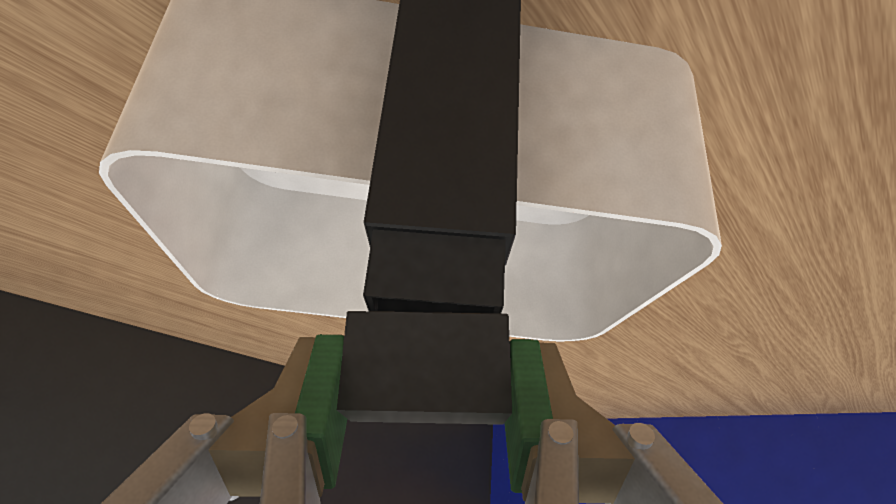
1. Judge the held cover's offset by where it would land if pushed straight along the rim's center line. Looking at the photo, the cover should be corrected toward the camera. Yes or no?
Yes

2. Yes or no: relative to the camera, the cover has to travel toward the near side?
Yes

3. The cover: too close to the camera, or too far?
Too far

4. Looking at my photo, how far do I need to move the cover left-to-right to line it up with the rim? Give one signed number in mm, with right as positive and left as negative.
+0.7 mm

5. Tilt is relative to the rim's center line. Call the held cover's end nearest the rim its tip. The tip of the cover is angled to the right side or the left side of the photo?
It is angled to the left side.

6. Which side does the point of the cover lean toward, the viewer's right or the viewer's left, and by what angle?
The viewer's left, 3°
